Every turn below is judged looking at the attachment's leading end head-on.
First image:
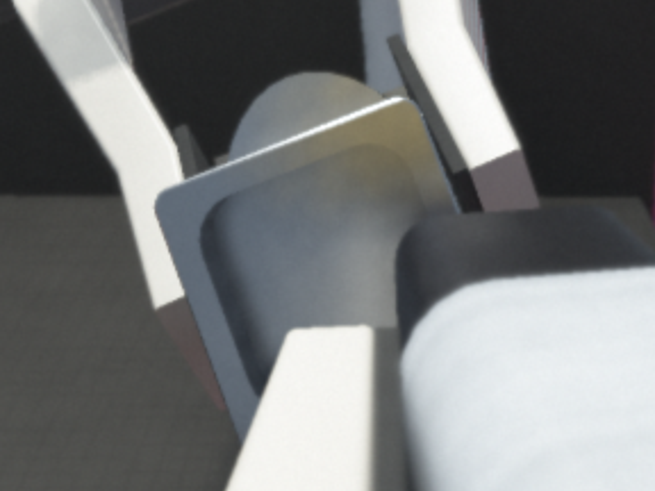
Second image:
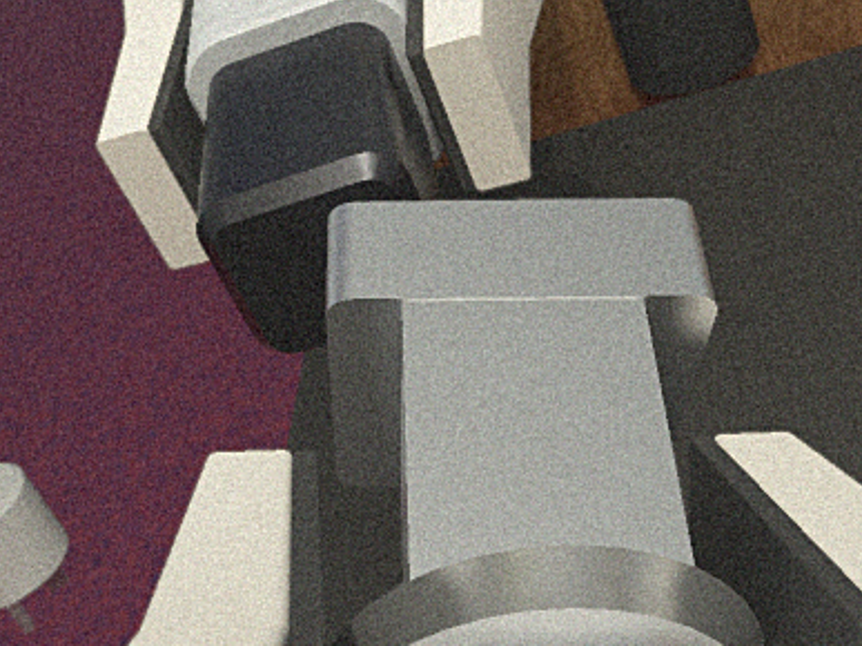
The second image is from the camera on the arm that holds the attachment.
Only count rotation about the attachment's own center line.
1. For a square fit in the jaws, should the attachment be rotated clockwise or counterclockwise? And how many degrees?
2 degrees counterclockwise
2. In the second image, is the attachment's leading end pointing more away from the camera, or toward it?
Away
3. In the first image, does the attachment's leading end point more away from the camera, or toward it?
Toward
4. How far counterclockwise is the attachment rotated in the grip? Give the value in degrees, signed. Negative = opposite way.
-2
